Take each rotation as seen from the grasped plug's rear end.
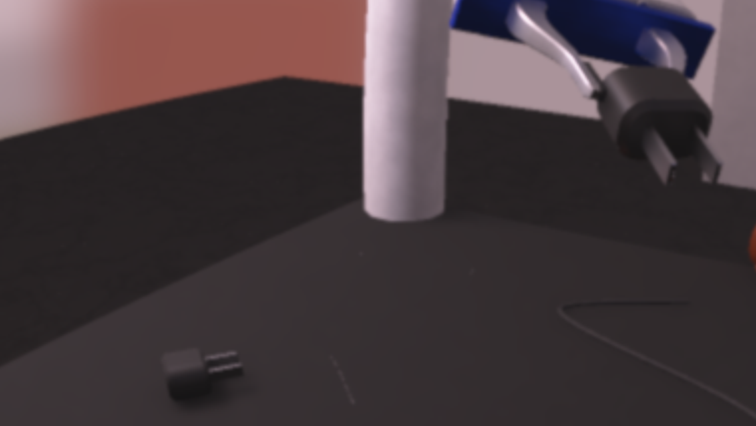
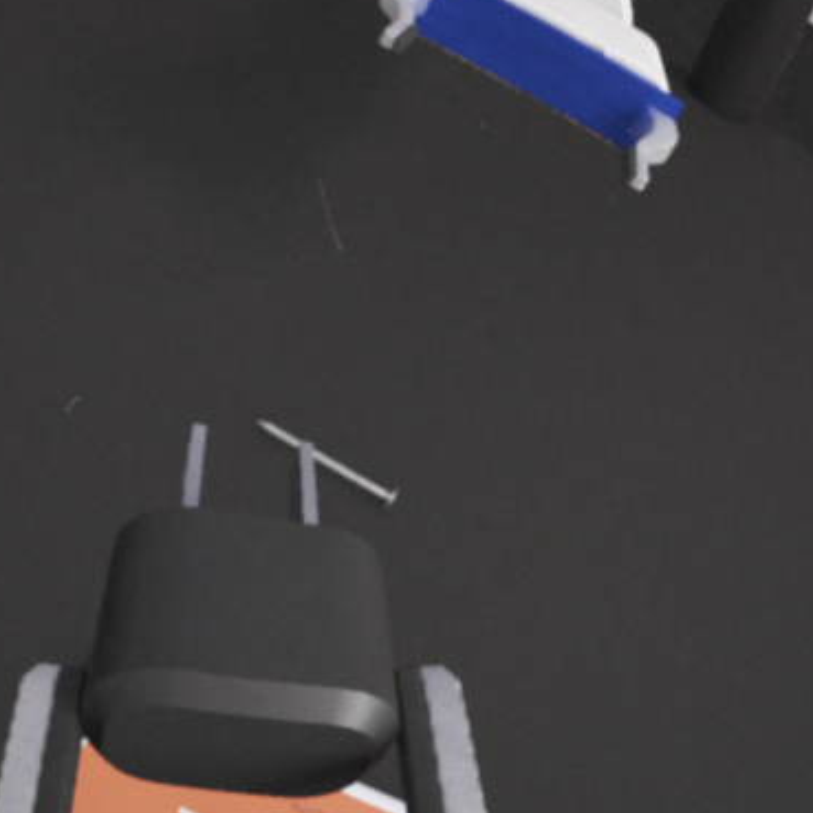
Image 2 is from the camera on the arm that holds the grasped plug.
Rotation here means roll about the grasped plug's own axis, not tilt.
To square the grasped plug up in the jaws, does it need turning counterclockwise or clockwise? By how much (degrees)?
counterclockwise, 11.3°
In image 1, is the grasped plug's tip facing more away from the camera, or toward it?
toward
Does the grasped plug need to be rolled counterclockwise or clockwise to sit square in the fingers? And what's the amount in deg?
counterclockwise, 11.3°
